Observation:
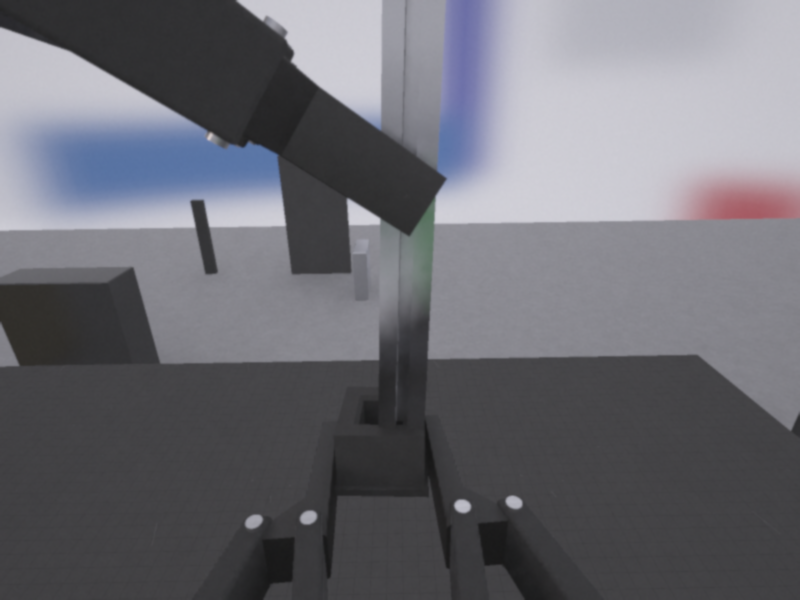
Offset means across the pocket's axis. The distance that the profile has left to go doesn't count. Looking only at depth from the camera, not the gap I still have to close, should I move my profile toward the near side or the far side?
Toward the far side.
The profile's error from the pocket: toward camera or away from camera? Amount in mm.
Toward camera, 7.1 mm.
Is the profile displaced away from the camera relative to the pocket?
No
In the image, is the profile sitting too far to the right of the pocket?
Yes
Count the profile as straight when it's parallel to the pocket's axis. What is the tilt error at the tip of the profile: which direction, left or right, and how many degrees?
Left, 2°
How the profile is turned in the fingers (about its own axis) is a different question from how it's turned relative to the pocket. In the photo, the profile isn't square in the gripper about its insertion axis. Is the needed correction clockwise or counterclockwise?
Counterclockwise
